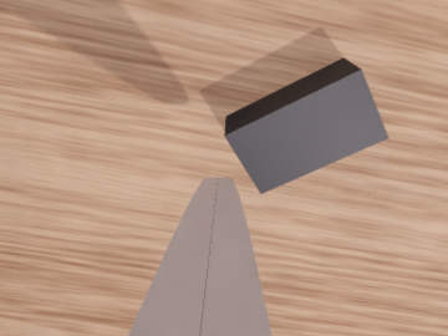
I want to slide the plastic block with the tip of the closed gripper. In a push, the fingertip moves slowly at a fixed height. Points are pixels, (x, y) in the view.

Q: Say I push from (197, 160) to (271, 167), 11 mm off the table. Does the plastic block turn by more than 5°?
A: Yes

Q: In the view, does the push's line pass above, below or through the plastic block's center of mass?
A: Below it

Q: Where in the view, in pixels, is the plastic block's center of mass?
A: (301, 126)

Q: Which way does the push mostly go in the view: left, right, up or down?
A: right
